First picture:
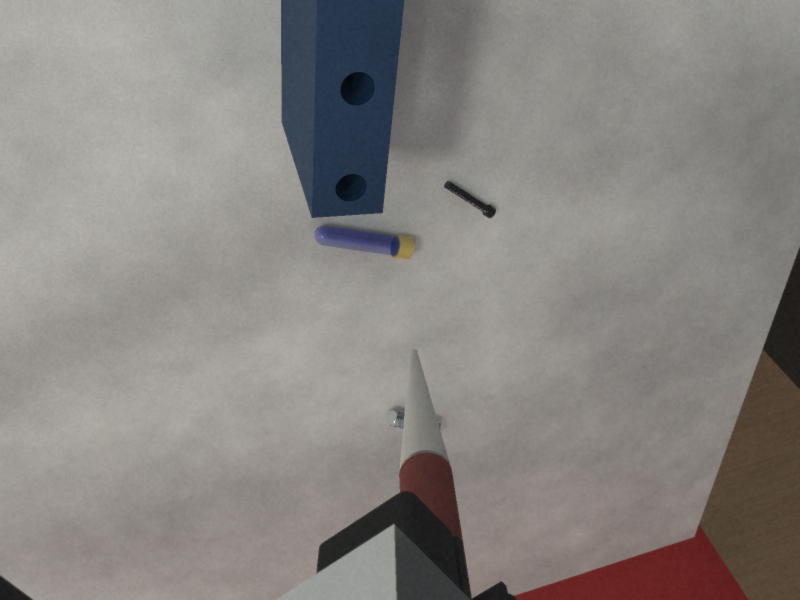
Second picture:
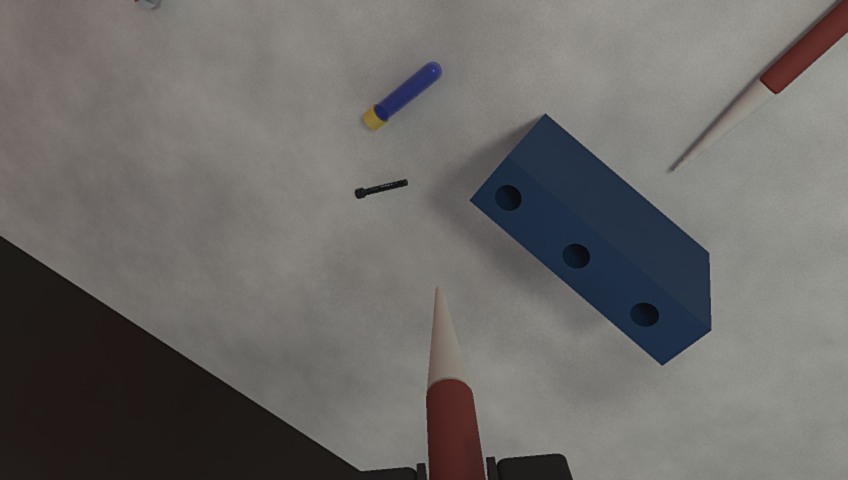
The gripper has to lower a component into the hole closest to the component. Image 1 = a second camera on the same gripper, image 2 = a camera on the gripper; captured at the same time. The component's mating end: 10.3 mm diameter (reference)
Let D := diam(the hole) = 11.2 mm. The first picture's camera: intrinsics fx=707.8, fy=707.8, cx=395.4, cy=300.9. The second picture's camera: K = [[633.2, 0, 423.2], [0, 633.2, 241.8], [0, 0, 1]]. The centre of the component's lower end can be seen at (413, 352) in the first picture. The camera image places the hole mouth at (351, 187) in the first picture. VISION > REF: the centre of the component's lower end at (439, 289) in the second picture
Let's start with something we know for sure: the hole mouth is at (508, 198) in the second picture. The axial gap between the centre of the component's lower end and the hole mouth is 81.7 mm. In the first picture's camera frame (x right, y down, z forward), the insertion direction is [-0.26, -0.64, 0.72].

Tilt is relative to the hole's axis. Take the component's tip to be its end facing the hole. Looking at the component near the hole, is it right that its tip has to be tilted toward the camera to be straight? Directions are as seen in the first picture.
Yes
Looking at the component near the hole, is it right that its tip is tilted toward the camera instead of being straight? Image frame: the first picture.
No
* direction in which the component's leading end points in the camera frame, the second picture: [-0.02, -0.40, 0.92]
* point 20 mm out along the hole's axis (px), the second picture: (494, 216)
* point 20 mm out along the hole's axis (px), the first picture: (364, 220)
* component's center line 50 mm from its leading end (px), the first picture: (425, 468)
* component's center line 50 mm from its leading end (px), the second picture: (449, 392)
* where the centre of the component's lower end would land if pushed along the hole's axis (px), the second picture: (509, 195)
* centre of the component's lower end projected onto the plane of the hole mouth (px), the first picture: (347, 189)
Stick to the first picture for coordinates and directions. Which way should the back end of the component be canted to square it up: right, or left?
It should be canted right.
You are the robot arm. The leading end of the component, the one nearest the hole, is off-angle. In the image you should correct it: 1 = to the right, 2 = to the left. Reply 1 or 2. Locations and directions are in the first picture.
2
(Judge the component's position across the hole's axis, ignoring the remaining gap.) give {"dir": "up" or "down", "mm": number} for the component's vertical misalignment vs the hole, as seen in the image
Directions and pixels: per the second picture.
{"dir": "up", "mm": 1.2}
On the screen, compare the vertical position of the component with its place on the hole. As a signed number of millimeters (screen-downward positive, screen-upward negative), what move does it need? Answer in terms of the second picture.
+1.2 mm
